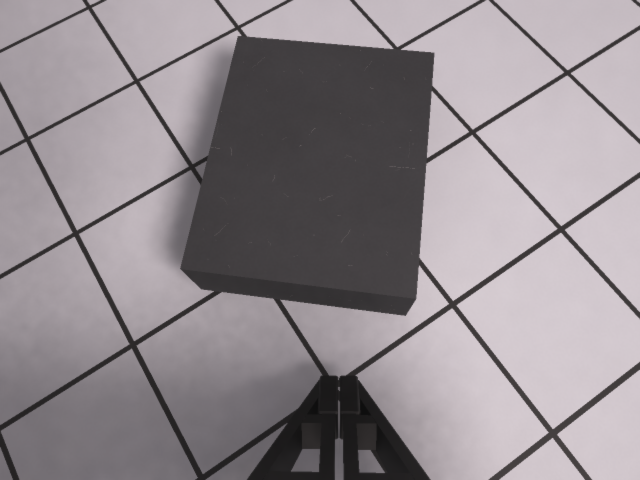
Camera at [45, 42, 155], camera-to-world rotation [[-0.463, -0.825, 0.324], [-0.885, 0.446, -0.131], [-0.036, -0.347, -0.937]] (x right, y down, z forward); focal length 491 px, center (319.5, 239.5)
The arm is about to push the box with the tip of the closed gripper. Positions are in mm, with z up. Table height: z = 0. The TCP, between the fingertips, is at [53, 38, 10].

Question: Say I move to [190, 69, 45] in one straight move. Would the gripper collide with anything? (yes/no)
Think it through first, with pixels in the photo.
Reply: Path of the gripper's tip: [338, 387] to [28, 3]
Height above the table: 10 mm to 45 mm
After 34 mm, a finger hits the box at [278, 281].
Answer: yes

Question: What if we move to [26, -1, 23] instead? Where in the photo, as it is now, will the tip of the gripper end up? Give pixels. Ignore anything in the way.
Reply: [526, 407]
